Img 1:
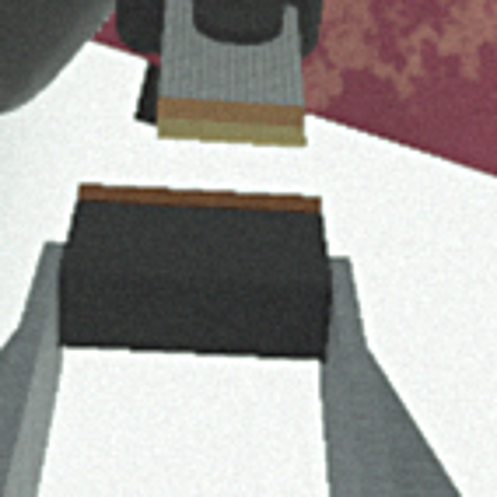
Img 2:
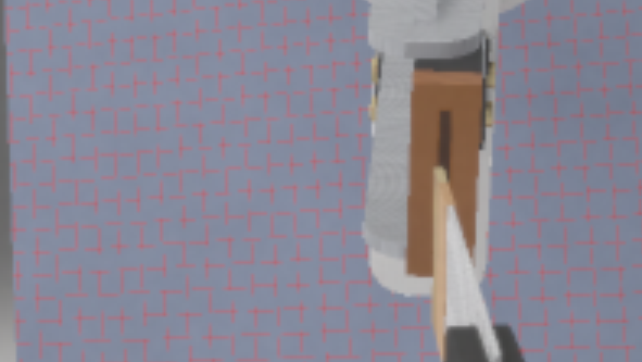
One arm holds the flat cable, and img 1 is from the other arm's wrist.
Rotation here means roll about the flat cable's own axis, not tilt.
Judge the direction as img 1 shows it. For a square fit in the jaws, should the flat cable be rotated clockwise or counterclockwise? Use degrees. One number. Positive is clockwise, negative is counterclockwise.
0
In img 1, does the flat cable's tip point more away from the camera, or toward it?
Toward
